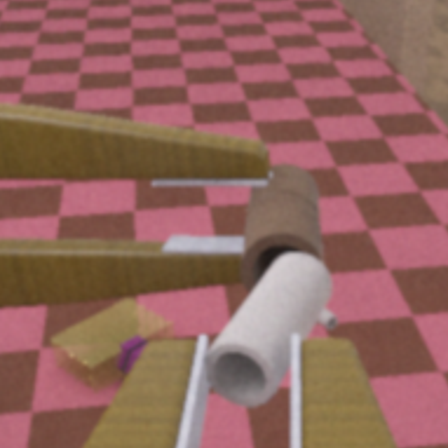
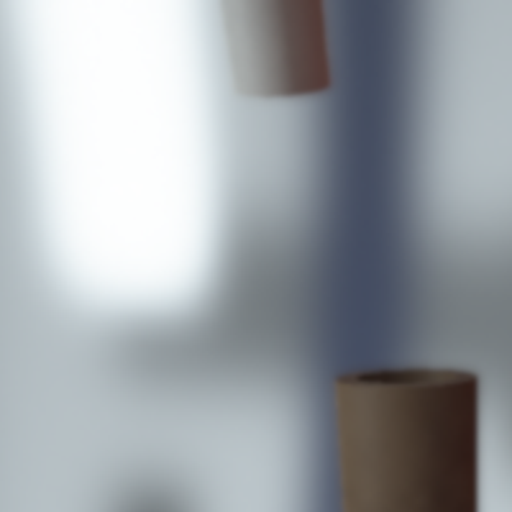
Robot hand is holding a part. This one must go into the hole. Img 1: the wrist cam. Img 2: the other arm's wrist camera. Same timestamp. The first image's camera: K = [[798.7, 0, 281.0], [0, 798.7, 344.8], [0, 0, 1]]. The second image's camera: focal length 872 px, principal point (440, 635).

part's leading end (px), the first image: (300, 283)
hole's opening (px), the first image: (281, 271)
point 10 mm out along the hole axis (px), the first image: (281, 300)
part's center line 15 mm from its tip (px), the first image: (262, 340)
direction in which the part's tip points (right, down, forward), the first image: [0.32, -0.51, 0.80]
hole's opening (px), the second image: (406, 376)
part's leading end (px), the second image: (282, 88)
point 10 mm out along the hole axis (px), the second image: (402, 263)
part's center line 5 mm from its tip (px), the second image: (273, 19)
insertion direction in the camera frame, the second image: [0.02, 0.92, 0.40]
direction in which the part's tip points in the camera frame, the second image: [0.03, 0.75, 0.66]
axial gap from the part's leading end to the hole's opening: 24.5 mm
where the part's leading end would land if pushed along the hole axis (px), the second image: (304, 373)
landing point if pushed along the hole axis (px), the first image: (299, 211)

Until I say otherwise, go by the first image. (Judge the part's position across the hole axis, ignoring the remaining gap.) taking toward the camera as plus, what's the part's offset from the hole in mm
+10.7 mm

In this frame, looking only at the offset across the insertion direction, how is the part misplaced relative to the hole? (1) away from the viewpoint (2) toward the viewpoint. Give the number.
2

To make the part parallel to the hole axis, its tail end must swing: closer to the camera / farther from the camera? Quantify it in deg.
1° closer

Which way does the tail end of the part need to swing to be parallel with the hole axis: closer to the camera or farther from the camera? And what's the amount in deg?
1° closer

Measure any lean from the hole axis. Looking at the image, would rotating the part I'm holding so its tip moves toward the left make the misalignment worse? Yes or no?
No

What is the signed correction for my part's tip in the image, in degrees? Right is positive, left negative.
-18°

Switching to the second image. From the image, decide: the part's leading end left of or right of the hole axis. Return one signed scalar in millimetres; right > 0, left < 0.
-10.0

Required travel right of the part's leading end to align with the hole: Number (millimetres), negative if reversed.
10.0
